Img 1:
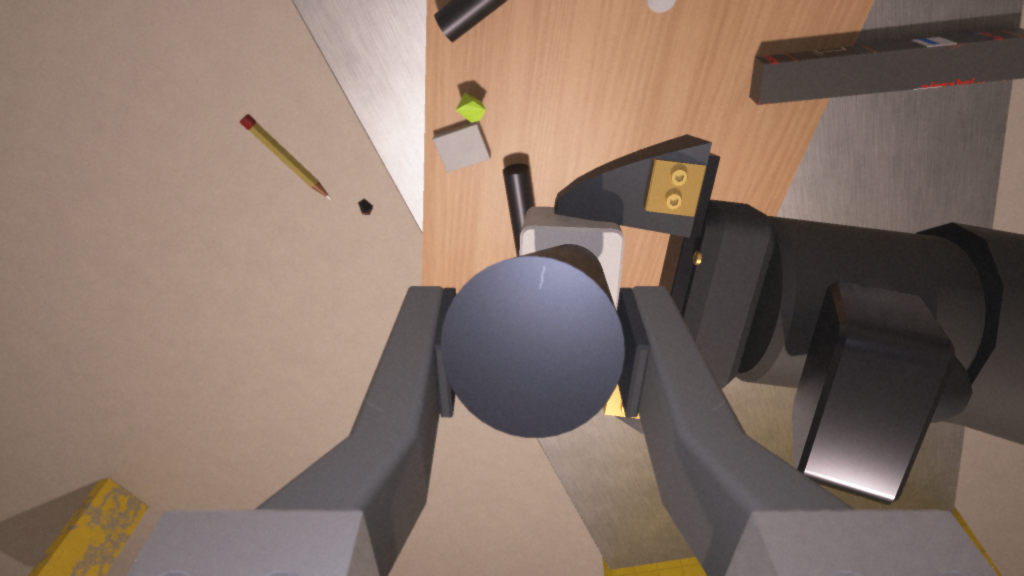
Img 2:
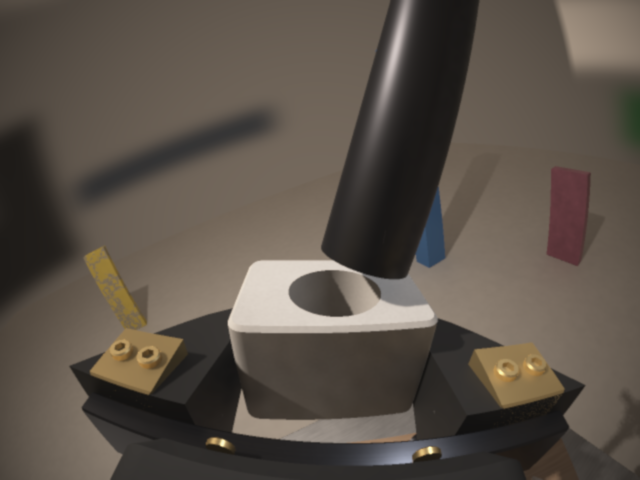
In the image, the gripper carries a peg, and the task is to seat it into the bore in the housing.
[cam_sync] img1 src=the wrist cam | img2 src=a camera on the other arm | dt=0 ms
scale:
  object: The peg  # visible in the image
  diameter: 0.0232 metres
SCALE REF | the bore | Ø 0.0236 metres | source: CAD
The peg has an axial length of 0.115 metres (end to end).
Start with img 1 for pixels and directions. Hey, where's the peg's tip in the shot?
[569, 278]
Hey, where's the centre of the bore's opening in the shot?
[574, 292]
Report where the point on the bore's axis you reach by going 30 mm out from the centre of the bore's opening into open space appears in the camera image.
[576, 327]
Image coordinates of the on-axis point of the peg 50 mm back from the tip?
[560, 294]
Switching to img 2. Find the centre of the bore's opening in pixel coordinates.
[334, 290]
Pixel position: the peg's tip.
[364, 258]
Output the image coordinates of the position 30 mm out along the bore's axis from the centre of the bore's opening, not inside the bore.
[338, 169]
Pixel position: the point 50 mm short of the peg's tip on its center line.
[419, 69]
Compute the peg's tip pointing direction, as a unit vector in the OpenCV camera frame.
[-0.26, 0.93, 0.26]
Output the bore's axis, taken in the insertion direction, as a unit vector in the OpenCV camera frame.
[-0.01, 0.94, 0.34]
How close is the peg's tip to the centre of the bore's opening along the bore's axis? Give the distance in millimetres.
7.6 mm
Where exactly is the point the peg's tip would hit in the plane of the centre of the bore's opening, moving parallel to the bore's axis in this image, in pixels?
[362, 285]
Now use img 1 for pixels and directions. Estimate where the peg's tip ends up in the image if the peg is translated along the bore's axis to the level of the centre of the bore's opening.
[568, 271]
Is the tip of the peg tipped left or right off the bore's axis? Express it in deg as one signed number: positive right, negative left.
+2.4
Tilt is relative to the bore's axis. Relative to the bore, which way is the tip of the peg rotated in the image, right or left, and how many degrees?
Right, 2.4 degrees
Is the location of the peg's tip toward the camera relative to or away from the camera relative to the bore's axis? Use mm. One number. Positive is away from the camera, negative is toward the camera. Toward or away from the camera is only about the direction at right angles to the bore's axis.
-7.8
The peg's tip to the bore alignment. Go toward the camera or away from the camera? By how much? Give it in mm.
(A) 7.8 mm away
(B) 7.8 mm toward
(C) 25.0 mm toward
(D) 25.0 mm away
A
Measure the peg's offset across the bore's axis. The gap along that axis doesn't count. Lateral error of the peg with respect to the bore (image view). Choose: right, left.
Left
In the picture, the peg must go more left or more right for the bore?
More right
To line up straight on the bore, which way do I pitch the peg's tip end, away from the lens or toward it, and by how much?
Toward the lens, 15.2°
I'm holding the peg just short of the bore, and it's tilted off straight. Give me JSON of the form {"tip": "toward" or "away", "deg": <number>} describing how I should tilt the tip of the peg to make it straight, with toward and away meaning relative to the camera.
{"tip": "toward", "deg": 15.2}
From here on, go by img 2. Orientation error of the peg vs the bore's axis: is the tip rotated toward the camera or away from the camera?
toward
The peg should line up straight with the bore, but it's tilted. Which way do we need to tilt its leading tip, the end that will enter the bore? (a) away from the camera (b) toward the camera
a
